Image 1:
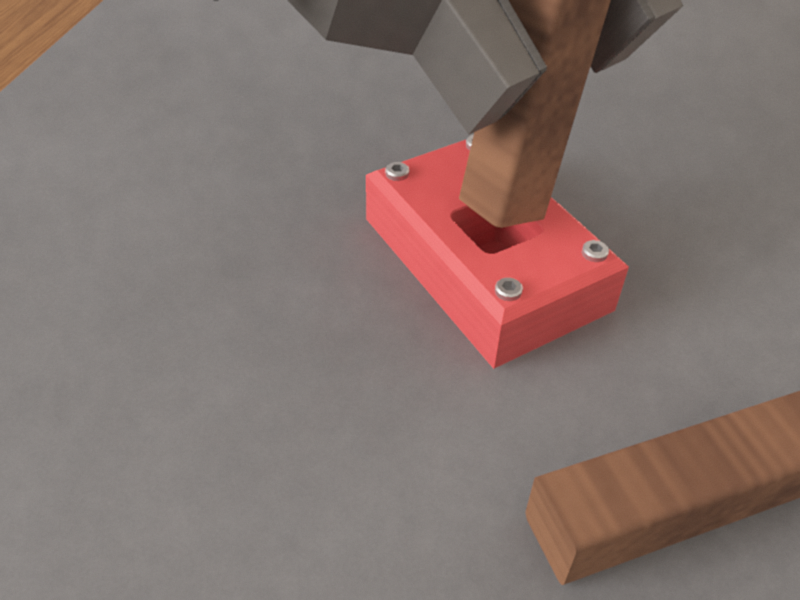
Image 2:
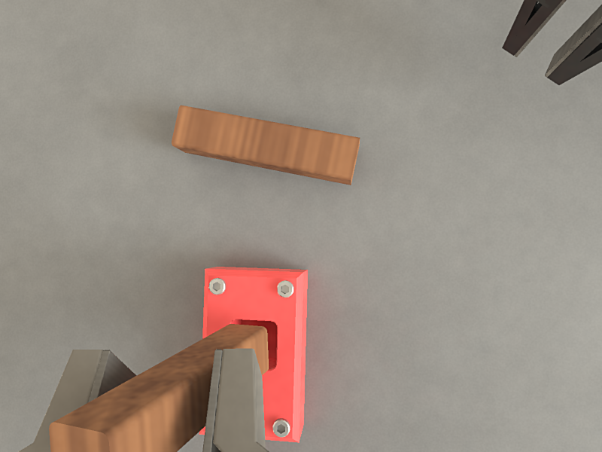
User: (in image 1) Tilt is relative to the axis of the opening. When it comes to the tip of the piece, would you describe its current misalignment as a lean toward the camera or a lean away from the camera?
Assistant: Toward
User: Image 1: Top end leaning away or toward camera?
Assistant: away
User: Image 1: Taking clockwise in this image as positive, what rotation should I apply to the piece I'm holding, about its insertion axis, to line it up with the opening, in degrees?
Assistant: +2°
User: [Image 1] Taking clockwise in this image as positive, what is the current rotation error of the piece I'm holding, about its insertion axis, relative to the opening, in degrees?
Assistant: -2°
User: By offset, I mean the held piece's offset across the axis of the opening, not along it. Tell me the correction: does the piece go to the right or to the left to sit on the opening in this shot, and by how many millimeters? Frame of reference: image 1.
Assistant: To the left, 1 millimeter
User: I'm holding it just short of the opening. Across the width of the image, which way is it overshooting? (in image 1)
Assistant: To the right.
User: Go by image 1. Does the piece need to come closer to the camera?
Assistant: Yes.
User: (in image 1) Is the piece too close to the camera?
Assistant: No.
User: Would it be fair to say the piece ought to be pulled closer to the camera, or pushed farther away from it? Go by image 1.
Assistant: pulled
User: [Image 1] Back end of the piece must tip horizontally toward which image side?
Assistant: Left
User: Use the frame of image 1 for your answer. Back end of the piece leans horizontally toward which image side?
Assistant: Right
